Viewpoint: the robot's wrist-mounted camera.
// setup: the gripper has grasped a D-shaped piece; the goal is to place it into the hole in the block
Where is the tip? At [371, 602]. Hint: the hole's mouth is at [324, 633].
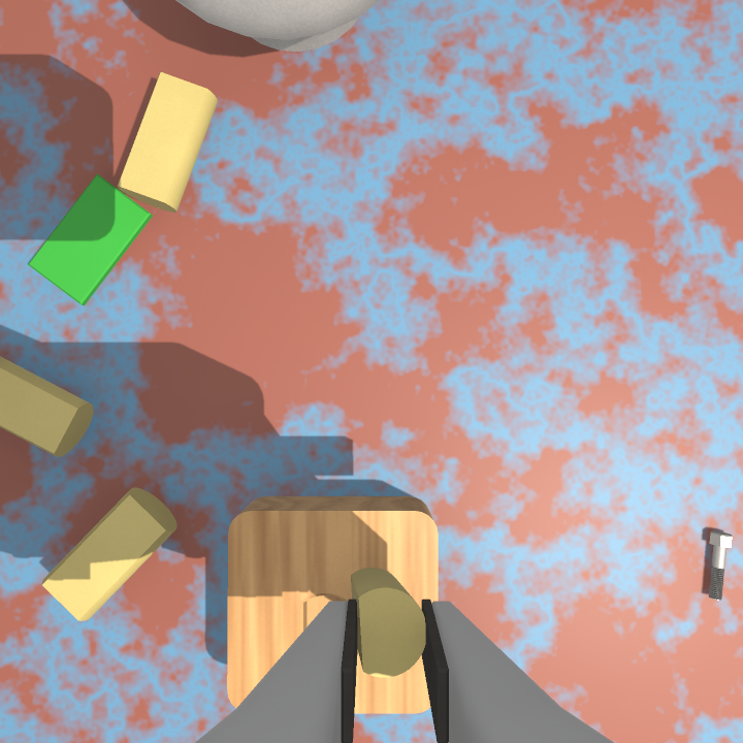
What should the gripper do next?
Swing the D-shaped piece's tail end 4° to the left and 9° away from the viewer, pivoting on its tip. Roll it 3° clockwise, as seen from its tail end. Move the D-shaped piece 12 mm to the left and 12 mm away from the viewer. Then push it straight in.
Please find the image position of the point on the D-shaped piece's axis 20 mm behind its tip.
[377, 616]
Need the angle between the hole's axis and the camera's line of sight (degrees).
21°
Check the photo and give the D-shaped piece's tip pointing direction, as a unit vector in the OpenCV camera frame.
[-0.08, 0.18, 0.98]
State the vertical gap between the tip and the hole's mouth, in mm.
5 mm
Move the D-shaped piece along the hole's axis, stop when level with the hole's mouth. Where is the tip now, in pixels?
[371, 596]
